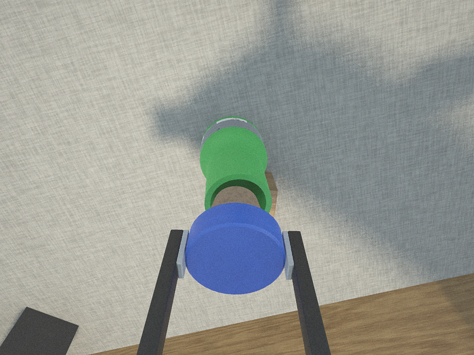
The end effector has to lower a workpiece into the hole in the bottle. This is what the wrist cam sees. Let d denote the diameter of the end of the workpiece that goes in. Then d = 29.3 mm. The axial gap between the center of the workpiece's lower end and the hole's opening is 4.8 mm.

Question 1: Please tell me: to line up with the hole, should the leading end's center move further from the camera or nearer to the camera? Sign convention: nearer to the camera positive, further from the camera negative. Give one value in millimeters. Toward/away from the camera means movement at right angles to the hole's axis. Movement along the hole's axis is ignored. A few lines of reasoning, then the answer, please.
Leading end at (235, 204), hole at (238, 204)
Gap along the axis ≈ 4.8 mm
Pushed straight in, it lands at (235, 199)
Its miss has a component of 4.8 px nearer to the camera
Scale that way ≈ 1.61 px/mm
Offset = 4.8 / 1.61 = 3.0 mm
Answer: -3.0

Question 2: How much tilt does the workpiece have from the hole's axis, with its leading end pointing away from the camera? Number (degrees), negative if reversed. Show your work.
Leading end at (235, 204)
30 mm back along its center line: (235, 246)
If it were straight, that would be at (239, 242)
The difference has a component of 4.1 px further from the camera
At about 1.83 px/mm, that's 4.1 / 1.83 = 2.2 mm
Its back end leans asin(2.2 / 30) = 4° that way, so its leading end points nearer to the camera
Answer: -4

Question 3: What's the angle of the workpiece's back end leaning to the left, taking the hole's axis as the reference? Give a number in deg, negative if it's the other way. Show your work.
Leading end at (235, 204)
30 mm back along its center line: (235, 246)
If it were straight, that would be at (239, 242)
The difference has a component of 4.4 px to the left
At about 2.33 px/mm, that's 4.4 / 2.33 = 1.9 mm
Its back end leans asin(1.9 / 30) = 4° that way, so its leading end points to the right
Answer: 4

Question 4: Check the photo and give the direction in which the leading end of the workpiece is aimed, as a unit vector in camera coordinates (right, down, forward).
[0.00, -0.53, 0.85]

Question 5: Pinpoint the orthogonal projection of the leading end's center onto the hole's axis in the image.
(238, 209)
